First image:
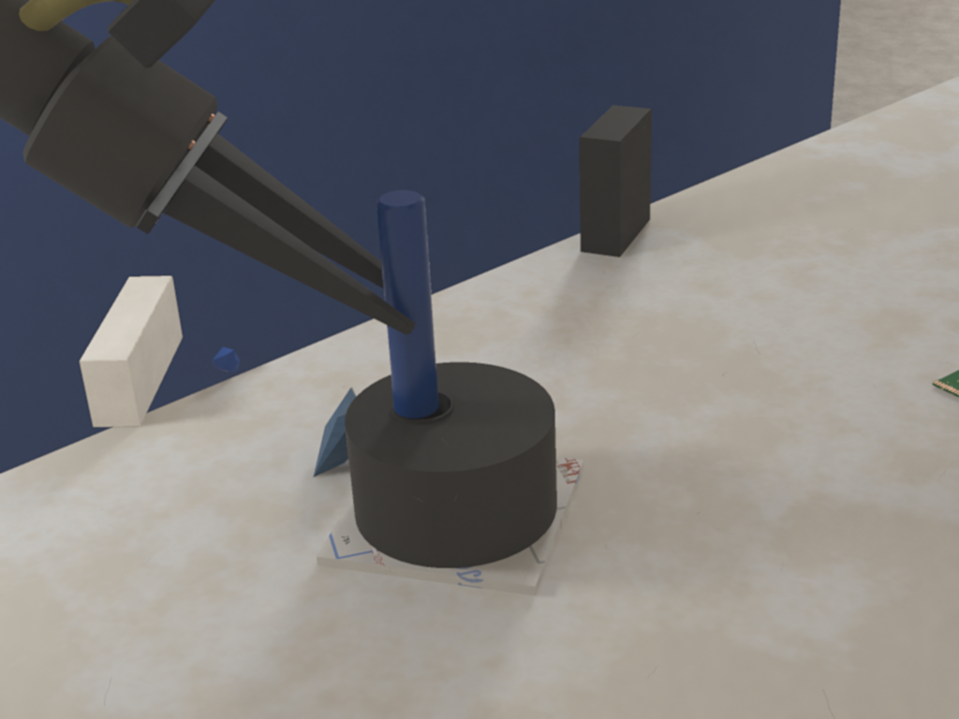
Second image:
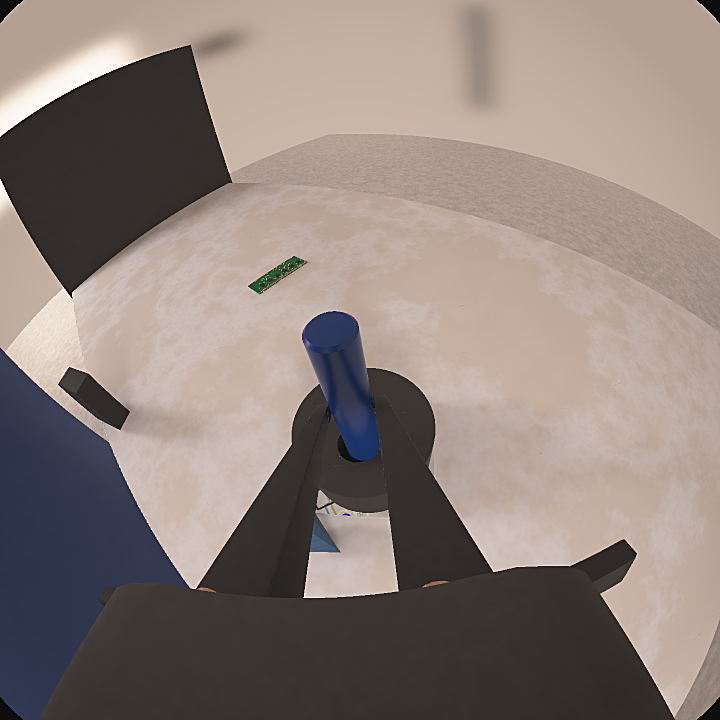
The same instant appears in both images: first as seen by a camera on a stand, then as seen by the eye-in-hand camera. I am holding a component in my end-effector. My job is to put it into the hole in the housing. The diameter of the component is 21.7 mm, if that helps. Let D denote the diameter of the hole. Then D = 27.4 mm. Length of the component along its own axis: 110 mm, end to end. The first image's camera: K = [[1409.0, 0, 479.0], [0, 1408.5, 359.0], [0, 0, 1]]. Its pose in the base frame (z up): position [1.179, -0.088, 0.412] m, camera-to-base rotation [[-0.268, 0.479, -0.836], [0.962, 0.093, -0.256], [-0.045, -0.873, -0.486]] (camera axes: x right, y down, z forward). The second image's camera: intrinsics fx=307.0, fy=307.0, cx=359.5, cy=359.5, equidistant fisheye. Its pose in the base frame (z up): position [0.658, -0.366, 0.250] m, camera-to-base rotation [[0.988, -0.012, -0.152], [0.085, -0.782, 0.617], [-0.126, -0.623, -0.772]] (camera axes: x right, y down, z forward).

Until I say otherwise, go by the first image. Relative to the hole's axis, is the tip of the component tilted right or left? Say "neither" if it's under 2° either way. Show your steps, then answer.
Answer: Tip at (416, 408)
50 mm back along its center line: (409, 317)
If it were straight, that would be at (409, 317)
The difference has a component of 0.0 px right
At about 2.15 px/mm, that's 0.0 / 2.15 = 0.0 mm
Its tail end leans asin(0.0 / 50) = 0° that way
Answer: neither
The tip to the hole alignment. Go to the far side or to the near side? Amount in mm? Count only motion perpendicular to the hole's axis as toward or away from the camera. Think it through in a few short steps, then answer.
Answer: The first image: tip at (416, 408), hole at (423, 404)
The second image: tip at (363, 446), hole at (357, 443)
Let g be the gap along the axis, d the offset away from the first image's camera, and s the offset to the right in the first image
s ≈ -3.2 mm
In the first image it looks -1.7 mm out along the axis: 0.86 g + 0.51 d = -1.7
In the second image it looks 3.4 mm across the axis (right is positive): -1.0 d + 0.04 s = 3.4
Solving: g = 0.1 mm, d = -3.5 mm
Answer: Far side, 3.5 mm
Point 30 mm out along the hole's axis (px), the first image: (418, 350)
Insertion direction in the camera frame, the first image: [0.04, 0.87, 0.49]
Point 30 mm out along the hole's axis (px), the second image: (350, 423)
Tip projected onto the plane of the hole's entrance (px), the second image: (363, 446)
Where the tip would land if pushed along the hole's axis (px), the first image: (416, 409)
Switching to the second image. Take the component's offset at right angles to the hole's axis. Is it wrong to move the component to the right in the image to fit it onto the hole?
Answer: Yes
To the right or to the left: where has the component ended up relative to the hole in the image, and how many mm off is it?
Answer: To the right, 3.5 mm
